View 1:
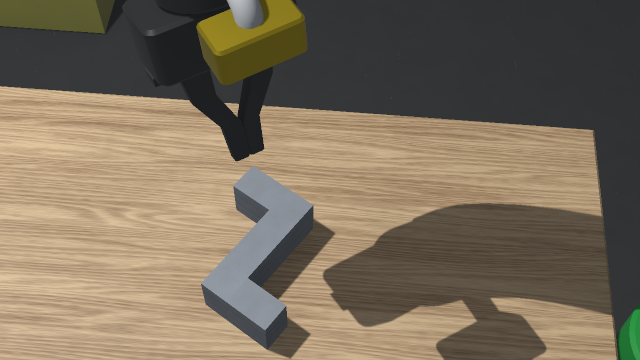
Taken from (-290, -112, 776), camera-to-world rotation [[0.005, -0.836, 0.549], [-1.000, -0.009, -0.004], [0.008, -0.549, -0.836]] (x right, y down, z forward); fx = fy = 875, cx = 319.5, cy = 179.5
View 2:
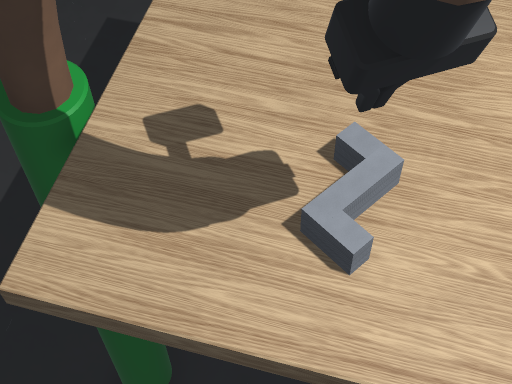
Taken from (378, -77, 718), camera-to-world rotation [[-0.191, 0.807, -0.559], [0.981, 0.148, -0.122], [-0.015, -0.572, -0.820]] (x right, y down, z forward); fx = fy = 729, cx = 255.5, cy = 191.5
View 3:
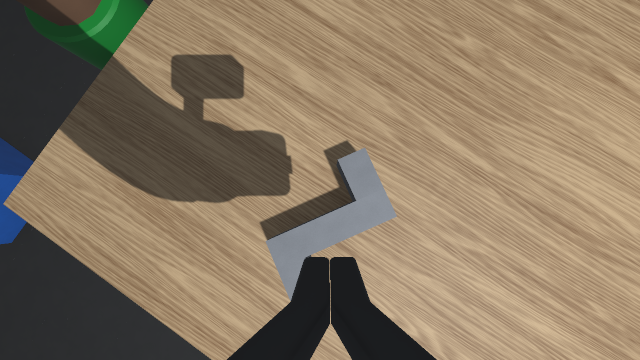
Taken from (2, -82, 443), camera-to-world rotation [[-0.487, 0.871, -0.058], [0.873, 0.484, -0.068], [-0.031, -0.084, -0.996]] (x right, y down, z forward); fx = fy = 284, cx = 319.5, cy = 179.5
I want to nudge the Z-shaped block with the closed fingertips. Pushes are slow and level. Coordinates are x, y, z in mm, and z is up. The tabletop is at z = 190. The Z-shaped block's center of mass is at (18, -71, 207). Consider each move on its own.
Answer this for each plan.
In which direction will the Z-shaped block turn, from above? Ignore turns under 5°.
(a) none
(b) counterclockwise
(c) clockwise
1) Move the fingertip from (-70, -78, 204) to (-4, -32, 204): c
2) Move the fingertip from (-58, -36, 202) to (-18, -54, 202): a
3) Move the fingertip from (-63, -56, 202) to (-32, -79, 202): b
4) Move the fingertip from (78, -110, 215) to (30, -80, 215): a
